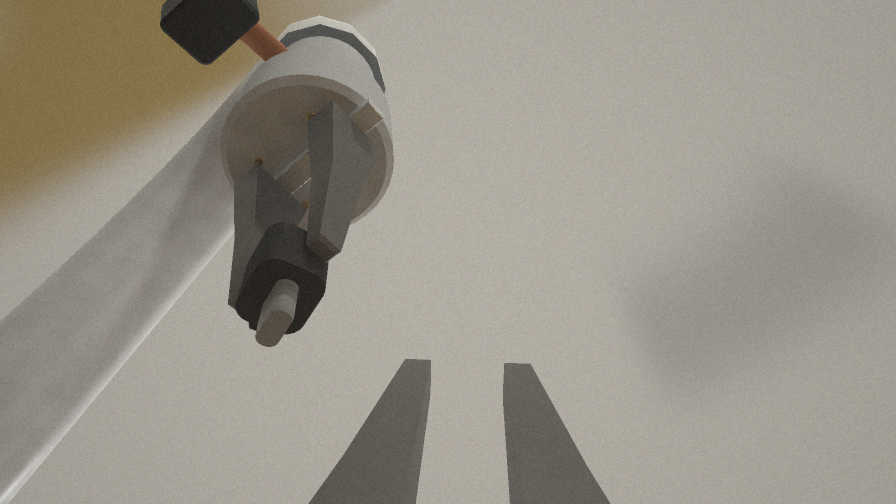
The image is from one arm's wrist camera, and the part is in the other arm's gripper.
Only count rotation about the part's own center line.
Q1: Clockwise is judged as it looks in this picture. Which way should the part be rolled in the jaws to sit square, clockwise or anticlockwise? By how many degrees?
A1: 19 degrees clockwise
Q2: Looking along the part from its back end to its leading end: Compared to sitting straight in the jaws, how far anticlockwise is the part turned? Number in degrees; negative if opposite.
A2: -19
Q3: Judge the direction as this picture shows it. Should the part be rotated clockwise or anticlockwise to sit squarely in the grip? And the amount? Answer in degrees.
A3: 19 degrees clockwise
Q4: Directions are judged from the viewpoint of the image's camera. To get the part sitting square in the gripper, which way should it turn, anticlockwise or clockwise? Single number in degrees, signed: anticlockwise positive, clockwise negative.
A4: -19
